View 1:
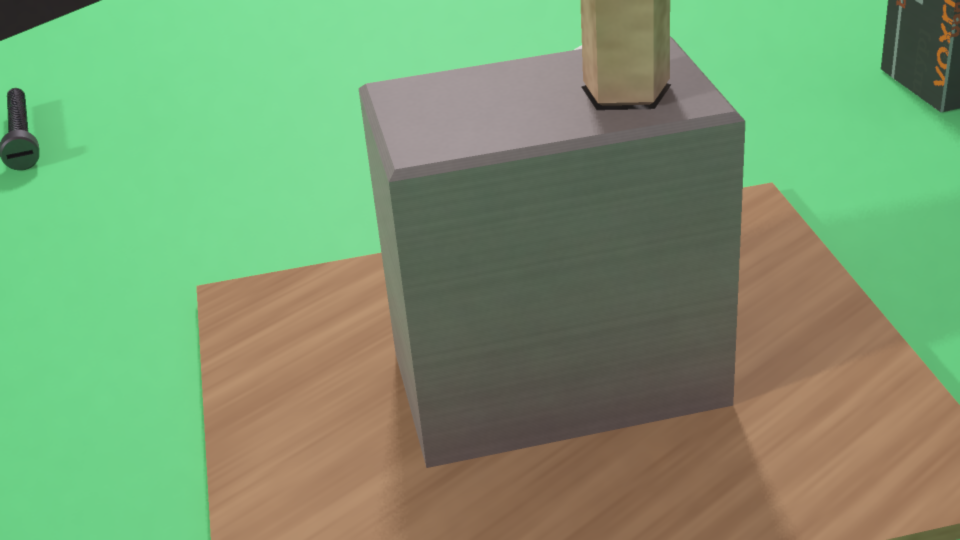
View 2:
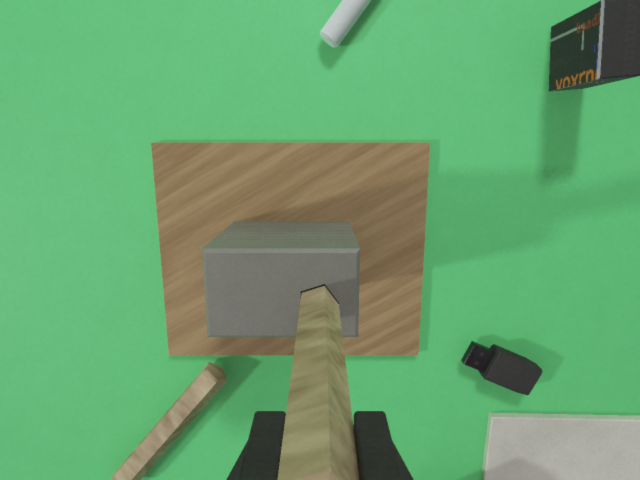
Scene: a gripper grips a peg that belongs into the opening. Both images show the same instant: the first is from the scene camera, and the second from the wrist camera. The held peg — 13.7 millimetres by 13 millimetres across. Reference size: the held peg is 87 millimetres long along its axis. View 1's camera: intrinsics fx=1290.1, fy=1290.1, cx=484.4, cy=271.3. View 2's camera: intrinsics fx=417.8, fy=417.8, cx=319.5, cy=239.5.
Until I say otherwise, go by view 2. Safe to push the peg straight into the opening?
Yes. It's lined up and straight, so push it straight in.

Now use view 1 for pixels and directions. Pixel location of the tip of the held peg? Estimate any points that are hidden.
[626, 91]

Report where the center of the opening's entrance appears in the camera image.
[625, 92]

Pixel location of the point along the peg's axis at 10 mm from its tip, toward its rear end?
[625, 31]

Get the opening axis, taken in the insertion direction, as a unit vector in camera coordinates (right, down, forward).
[0.07, 0.83, 0.55]

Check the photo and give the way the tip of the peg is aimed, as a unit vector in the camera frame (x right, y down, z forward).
[0.07, 0.83, 0.55]

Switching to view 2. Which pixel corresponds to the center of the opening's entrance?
[318, 303]

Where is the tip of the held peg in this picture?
[318, 303]

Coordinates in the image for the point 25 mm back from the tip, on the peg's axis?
[317, 333]

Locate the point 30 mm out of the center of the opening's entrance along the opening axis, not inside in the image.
[317, 341]

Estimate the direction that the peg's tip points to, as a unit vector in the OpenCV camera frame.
[0.00, -0.21, 0.98]

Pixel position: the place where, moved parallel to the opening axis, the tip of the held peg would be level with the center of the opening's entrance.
[318, 303]

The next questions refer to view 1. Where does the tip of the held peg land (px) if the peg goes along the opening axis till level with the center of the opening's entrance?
[626, 91]
